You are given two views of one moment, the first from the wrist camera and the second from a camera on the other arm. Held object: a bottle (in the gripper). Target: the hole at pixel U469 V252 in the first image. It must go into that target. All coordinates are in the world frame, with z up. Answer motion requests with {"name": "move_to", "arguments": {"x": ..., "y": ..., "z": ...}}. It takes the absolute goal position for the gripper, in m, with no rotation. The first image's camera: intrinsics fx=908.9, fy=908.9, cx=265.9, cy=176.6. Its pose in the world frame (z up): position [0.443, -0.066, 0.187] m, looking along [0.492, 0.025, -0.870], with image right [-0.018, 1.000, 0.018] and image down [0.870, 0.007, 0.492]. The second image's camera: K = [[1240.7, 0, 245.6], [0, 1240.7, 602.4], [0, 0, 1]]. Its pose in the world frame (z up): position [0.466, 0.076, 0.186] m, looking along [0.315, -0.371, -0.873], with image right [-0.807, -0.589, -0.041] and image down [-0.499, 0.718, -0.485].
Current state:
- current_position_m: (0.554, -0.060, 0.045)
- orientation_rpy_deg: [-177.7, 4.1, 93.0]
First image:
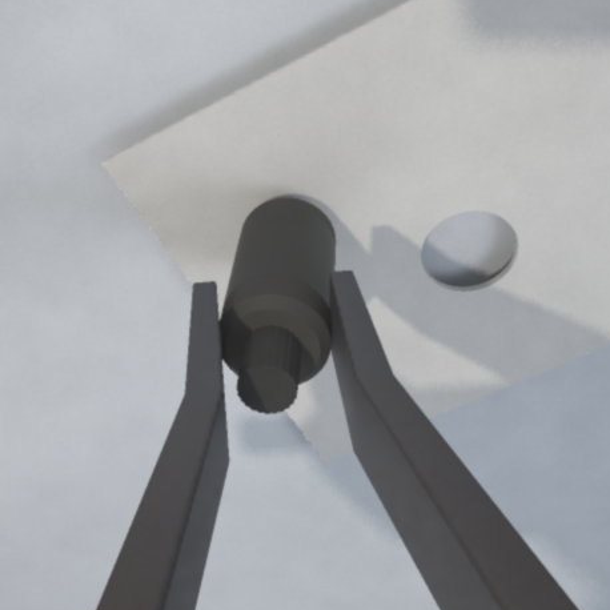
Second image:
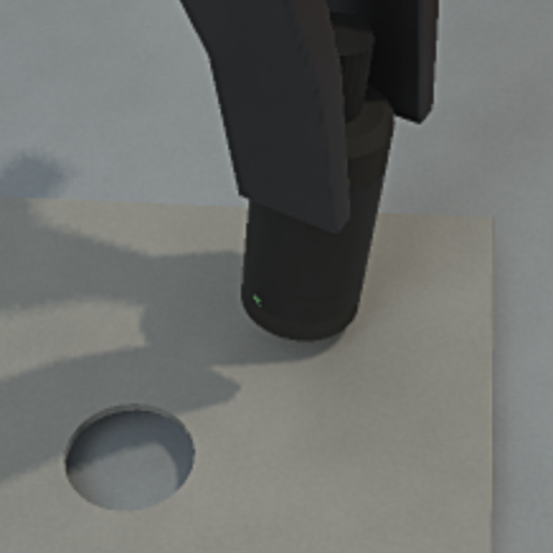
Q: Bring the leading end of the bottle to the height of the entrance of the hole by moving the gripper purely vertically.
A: {"name": "move_to", "arguments": {"x": 0.554, "y": -0.060, "z": 0.042}}
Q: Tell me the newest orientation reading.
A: [-177.7, 4.1, 93.0]
